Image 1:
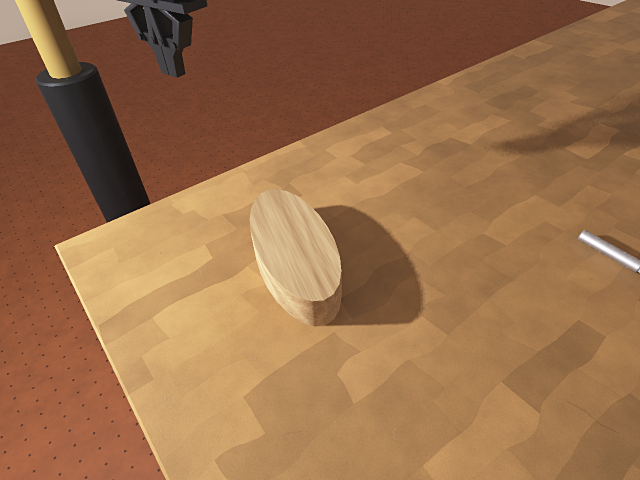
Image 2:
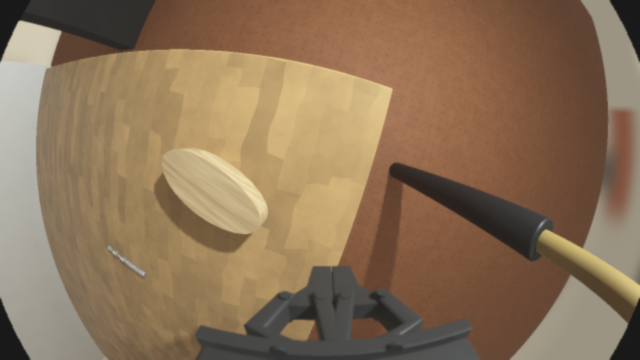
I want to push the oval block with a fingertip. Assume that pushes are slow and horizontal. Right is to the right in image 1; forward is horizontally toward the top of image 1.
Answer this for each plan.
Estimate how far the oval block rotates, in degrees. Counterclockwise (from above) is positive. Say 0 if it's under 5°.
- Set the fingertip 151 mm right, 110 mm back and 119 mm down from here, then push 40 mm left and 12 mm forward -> 0
